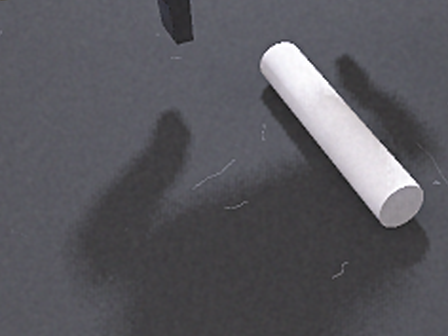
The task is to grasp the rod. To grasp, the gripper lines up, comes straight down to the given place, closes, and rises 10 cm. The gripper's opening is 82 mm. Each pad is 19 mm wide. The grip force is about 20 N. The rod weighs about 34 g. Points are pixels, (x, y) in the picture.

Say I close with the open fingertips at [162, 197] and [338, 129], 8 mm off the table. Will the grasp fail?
Yes.
